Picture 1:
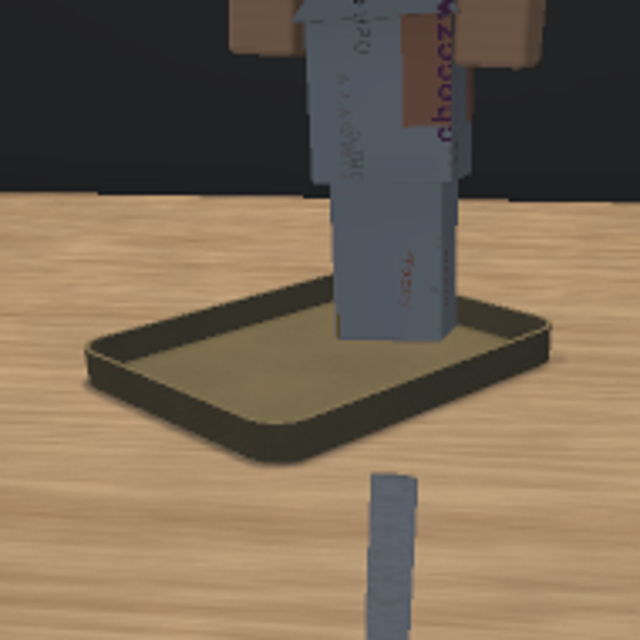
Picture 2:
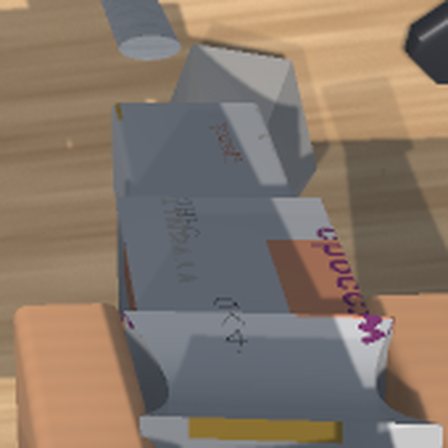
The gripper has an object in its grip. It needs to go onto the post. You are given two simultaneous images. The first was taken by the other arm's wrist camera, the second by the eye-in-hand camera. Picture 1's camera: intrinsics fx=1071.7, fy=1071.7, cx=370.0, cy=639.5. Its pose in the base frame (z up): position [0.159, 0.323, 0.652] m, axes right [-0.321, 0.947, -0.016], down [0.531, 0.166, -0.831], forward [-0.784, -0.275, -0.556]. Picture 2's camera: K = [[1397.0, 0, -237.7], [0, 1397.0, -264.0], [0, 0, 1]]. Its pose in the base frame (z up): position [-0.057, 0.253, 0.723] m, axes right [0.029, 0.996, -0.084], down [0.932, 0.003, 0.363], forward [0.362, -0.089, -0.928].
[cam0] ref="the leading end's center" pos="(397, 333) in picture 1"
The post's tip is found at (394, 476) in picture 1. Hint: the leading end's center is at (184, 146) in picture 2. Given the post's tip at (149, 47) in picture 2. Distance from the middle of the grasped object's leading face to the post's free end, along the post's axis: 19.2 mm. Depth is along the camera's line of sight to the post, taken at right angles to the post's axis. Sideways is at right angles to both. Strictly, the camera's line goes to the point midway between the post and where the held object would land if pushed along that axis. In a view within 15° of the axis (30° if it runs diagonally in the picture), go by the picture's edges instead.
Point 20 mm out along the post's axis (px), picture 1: (401, 324)
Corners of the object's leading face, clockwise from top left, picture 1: (334, 340), (356, 324), (457, 326), (442, 342)
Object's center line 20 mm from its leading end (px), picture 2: (220, 277)
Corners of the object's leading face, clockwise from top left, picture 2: (111, 101), (258, 101), (258, 192), (113, 191)
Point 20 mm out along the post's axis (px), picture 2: (185, 129)
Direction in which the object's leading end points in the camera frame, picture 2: [0.14, -0.26, 0.95]
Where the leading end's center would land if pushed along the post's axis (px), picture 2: (150, 66)
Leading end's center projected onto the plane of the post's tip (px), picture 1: (390, 480)
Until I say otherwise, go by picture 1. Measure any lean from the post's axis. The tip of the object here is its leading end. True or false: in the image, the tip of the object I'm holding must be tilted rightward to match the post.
False
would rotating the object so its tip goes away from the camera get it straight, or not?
no
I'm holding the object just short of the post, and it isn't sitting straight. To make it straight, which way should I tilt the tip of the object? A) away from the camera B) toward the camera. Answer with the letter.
B
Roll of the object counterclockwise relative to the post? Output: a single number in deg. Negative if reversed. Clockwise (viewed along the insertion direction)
0
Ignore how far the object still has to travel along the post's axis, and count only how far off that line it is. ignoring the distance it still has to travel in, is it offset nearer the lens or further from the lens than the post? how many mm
nearer the lens, 2.1 mm
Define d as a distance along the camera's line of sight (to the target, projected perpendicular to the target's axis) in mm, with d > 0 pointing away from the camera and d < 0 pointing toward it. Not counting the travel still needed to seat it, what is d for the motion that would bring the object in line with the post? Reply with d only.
2.1
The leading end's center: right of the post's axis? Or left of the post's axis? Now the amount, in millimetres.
0.5 mm left
